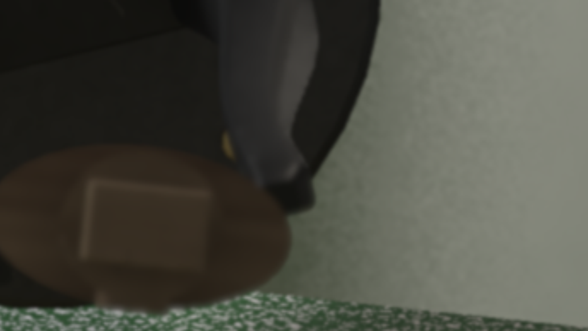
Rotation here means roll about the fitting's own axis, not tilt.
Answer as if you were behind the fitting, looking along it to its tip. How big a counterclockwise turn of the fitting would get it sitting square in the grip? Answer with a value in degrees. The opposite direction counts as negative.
-20
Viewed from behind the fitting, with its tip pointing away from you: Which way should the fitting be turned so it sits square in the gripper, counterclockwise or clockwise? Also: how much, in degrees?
Clockwise, 20°
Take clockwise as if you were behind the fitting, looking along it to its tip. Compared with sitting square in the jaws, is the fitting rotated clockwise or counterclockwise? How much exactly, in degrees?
Counterclockwise, 20°
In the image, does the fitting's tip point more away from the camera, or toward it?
Toward
